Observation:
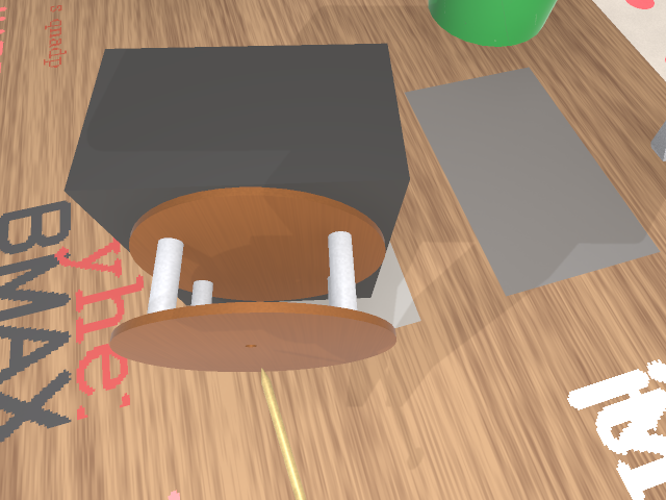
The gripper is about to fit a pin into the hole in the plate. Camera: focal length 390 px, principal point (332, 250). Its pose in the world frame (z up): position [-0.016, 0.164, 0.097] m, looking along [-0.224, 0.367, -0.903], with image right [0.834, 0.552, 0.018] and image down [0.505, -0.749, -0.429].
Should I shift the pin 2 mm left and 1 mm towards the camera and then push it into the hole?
Not yet. Tilt the pin's back end 18.0° left, pivoting on its tip. Then make that move, and push it straight in.

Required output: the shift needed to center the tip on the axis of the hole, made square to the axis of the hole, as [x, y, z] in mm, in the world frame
[-1.7, -1.3, 1.3]

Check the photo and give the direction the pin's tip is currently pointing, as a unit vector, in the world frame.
[-0.81, 0.58, 0.04]

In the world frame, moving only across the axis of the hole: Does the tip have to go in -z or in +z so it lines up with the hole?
+z

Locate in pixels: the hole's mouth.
(251, 345)

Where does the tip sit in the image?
(261, 368)

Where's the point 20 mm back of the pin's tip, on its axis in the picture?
(293, 474)

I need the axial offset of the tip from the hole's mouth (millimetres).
4 mm

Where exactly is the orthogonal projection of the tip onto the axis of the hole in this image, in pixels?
(250, 367)

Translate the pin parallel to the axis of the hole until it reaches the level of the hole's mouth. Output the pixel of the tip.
(262, 346)

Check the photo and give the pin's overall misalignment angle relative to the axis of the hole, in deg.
18.0°
